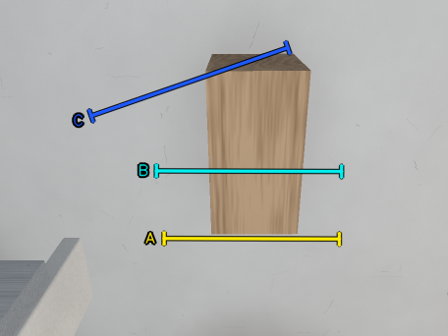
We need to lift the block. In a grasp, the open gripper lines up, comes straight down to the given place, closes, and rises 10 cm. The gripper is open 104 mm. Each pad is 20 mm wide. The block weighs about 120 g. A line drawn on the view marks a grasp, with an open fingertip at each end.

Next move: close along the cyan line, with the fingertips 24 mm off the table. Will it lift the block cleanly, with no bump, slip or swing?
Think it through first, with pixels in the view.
Open fingertips: [156, 170] and [341, 171]
Way in: clear.
The fingers overlap it by 32 mm from their tips.
Width at the pads: 44 mm
Once gripped, the pads press on it head-on.
Weight: about 120 g
Center of mass: [253, 141], 19 mm horizontally from the middle of where it's gripped
The pads can hold that.
Answer: Yes.
